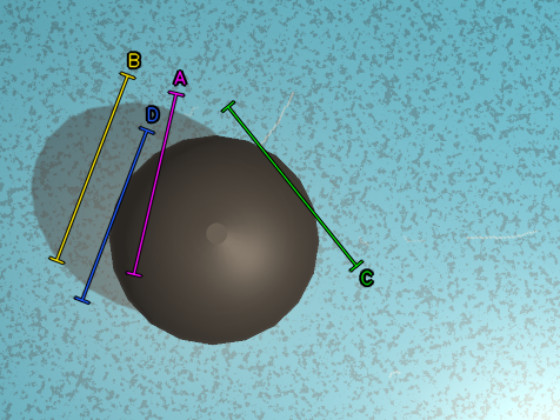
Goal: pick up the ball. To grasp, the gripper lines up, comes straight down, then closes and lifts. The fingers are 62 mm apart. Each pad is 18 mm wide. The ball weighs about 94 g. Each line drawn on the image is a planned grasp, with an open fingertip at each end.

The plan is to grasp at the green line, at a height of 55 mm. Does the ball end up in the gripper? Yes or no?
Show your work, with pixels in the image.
Open fingertips: (228, 106) and (356, 265)
Way in: clear.
The fingers overlap it by 6 mm from their tips.
They meet a corner or a slope.
That's too steep for friction to hold.
Answer: No
